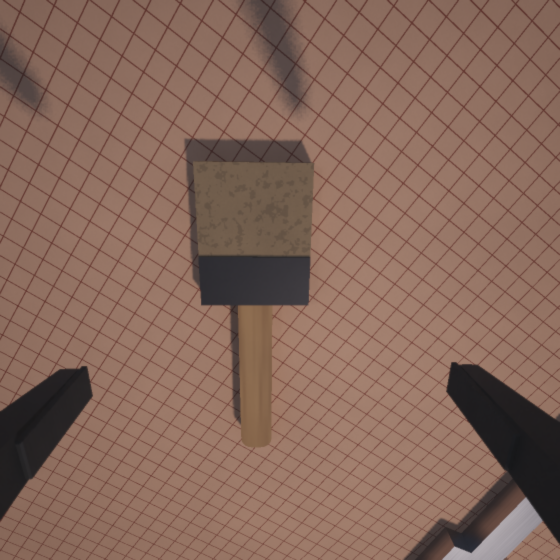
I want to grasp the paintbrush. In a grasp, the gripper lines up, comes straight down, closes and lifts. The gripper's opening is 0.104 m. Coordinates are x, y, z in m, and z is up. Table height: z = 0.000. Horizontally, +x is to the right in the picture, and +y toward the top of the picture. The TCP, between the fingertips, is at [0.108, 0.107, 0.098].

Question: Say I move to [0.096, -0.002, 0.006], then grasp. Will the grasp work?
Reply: No.

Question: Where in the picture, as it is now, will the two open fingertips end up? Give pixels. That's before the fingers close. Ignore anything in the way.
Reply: [168, 446] and [336, 443]

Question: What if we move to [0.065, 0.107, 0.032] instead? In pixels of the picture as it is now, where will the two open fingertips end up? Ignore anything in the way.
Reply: [60, 297] and [289, 295]

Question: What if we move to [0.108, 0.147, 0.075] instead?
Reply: [104, 228] and [432, 227]
